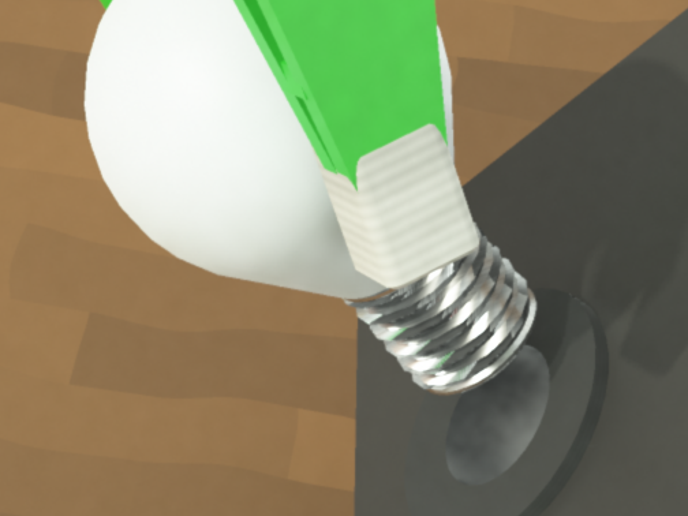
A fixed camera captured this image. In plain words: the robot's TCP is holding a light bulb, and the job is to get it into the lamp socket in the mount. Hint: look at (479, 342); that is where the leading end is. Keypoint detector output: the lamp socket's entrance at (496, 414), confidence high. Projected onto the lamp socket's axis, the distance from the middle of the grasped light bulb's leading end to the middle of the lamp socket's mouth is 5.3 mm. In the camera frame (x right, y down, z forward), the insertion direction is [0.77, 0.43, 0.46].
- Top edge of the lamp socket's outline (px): (534, 347)
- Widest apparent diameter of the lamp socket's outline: 153 px
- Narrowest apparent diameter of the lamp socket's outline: 83 px
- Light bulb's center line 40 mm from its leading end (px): (213, 34)
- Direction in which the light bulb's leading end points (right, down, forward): [0.60, 0.66, 0.46]
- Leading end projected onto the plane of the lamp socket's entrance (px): (521, 366)
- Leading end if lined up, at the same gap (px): (453, 391)
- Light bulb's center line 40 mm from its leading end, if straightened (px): (129, 142)
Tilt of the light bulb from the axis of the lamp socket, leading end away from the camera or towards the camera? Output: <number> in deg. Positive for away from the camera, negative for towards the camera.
1
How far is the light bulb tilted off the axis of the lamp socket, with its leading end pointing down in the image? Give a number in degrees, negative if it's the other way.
17
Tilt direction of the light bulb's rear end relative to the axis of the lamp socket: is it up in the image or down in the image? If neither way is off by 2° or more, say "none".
Up
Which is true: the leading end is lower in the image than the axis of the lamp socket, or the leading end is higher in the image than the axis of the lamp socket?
Higher
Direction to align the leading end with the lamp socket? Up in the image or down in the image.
Down
